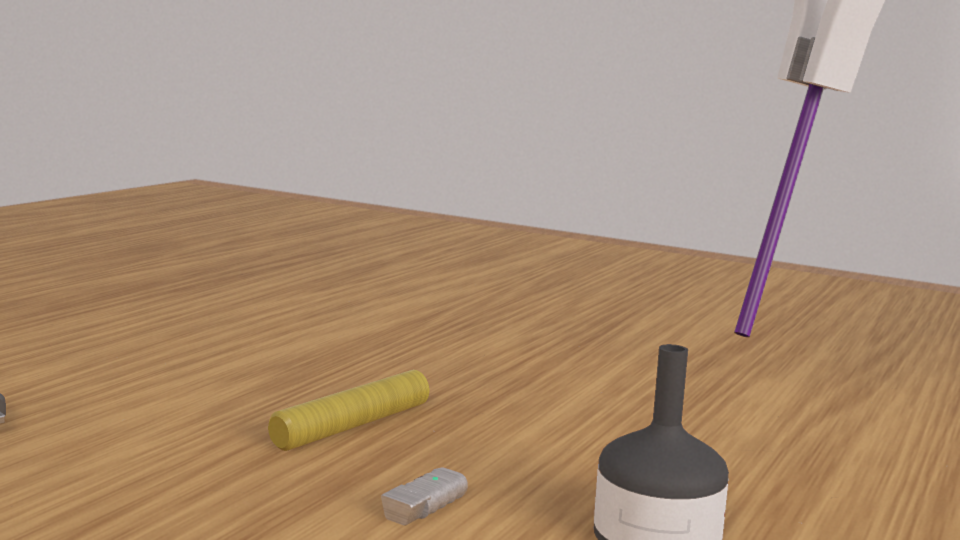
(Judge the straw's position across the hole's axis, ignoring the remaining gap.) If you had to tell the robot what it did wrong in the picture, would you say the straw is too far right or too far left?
I'd say it's too far right.
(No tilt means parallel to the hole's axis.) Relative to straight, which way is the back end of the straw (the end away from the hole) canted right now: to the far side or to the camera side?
Far side
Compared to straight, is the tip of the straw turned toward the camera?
Yes
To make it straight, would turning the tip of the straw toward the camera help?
No
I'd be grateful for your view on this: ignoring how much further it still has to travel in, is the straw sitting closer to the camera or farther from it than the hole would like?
farther
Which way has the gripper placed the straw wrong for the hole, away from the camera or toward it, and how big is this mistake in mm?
Away from the camera, 15.5 mm.
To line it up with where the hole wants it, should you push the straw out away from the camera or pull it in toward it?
Pull in
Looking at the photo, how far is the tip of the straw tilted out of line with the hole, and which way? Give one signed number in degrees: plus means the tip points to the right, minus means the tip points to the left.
-11.1°
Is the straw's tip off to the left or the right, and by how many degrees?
The left, 11.1°
